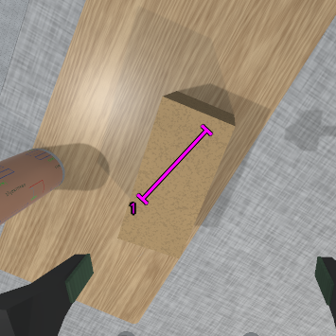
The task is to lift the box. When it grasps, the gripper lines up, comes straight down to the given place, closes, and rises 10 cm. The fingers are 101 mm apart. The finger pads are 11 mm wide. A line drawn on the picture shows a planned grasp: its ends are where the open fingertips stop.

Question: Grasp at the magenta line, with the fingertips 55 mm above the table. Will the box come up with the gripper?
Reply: No
